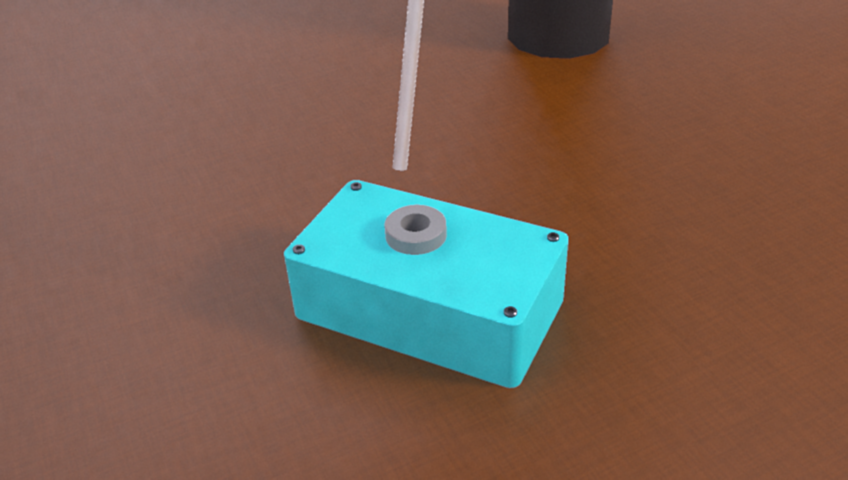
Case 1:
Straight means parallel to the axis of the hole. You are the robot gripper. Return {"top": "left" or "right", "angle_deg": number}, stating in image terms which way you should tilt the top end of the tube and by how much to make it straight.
{"top": "left", "angle_deg": 9.0}
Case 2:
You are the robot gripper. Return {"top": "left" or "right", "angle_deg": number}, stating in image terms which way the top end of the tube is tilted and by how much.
{"top": "right", "angle_deg": 9.0}
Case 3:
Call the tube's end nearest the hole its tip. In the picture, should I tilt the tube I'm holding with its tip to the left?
No
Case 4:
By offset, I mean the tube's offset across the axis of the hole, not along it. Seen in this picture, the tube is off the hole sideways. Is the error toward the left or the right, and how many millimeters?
Toward the left, 4.6 mm
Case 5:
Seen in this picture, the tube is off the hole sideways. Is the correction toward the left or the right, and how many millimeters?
Toward the right, 4.6 mm
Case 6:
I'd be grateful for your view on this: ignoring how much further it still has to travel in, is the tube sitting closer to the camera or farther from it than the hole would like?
farther
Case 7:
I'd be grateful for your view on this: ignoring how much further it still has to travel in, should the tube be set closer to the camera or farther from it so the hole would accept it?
closer
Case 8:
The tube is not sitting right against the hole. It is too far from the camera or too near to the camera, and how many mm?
Too far from the camera, by 2.9 mm.
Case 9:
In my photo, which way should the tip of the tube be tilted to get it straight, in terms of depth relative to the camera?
Away from the camera
